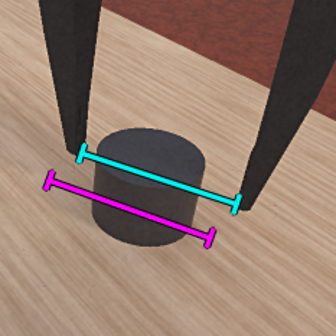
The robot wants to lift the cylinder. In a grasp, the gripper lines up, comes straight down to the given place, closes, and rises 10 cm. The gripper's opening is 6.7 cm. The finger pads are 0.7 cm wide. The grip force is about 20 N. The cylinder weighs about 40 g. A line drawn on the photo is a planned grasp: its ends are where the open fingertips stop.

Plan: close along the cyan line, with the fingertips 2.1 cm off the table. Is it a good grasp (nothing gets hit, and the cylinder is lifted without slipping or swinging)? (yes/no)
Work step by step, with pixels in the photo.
Open fingertips: [81, 153] and [236, 204]
Way in: clear.
The fingers overlap it by 0.9 cm from their tips.
Width at the pads: 4.3 cm
Once gripped, the pads press on it head-on.
Weight: about 40 g
Center of mass: [145, 184], 0.2 cm horizontally from the middle of where it's gripped
The pads can hold that.
Answer: yes
